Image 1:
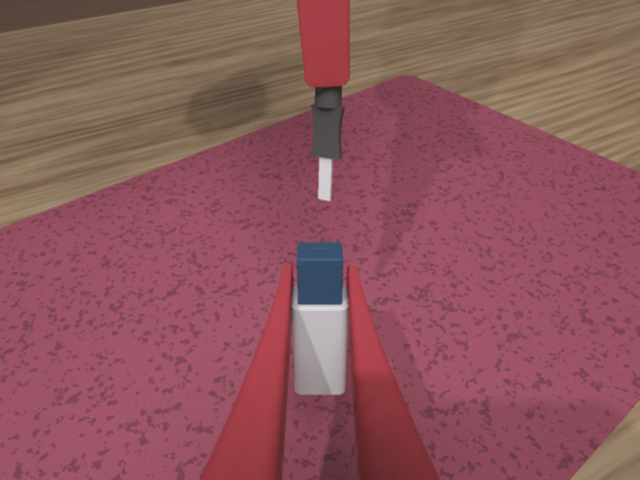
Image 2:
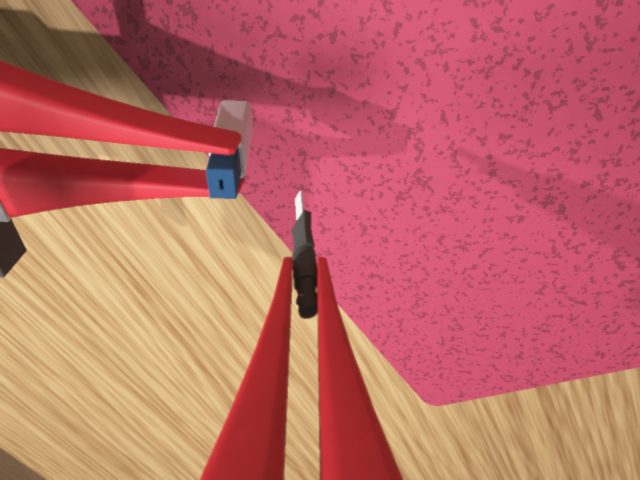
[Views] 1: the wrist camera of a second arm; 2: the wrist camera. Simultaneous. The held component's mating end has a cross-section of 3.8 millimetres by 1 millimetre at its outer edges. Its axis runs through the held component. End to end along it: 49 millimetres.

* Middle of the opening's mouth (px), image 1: (319, 249)
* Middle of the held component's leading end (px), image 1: (324, 199)
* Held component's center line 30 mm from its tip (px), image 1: (328, 98)
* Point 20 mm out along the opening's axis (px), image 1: (319, 178)
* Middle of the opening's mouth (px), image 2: (221, 185)
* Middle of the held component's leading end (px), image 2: (299, 195)
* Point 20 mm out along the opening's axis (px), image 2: (212, 223)
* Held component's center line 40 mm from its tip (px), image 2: (306, 285)
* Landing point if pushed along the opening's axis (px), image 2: (299, 189)
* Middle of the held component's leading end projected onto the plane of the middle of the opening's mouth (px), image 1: (324, 207)
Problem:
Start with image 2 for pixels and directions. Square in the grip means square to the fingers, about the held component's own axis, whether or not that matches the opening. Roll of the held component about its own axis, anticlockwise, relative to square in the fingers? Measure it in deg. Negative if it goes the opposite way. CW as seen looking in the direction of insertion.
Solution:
-26
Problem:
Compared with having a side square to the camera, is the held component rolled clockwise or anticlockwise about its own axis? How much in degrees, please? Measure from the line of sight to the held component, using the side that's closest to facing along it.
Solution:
Clockwise, 29°
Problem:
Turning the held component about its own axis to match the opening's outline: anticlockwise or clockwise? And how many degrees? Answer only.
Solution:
Anticlockwise, 26°
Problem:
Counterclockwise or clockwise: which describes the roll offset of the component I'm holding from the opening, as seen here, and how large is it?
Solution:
Clockwise, 26°.
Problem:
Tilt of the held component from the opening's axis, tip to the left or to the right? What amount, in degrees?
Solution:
Left, 4°
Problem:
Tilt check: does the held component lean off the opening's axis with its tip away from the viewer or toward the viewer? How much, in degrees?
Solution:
Toward, 1°
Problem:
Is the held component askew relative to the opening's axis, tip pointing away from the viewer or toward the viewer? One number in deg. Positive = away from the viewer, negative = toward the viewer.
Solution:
-1
